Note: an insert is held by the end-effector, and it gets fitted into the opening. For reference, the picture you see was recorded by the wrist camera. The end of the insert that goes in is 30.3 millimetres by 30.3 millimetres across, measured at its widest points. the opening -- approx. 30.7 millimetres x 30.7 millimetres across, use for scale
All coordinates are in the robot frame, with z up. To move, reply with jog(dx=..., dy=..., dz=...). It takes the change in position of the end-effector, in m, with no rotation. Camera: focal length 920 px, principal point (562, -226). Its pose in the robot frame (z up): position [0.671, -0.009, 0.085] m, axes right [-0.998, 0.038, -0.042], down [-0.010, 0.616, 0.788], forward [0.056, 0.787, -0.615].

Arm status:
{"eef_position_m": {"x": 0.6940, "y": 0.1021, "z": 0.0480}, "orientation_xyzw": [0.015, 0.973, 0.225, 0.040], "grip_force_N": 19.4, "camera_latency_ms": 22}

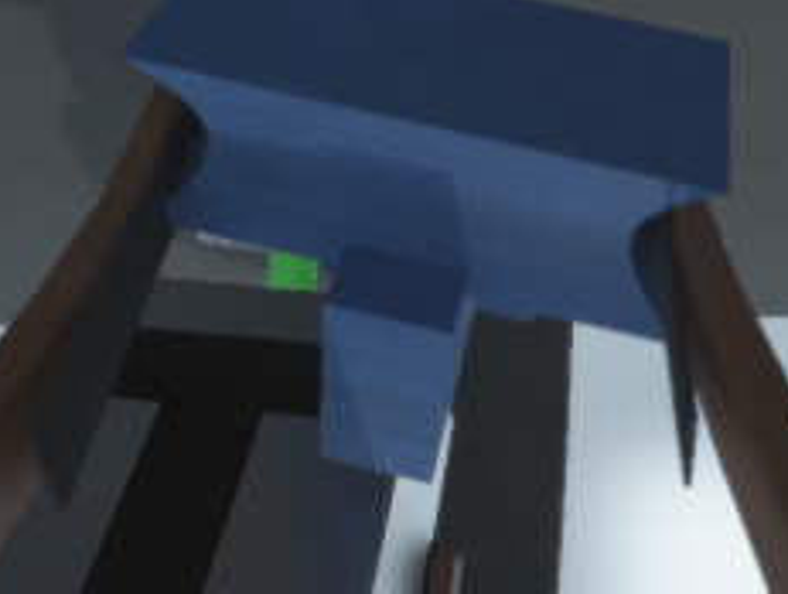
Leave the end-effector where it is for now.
jog(dx=0.0000, dy=0.0000, dz=0.0000)
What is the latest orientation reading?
[0.015, 0.973, 0.225, 0.040]
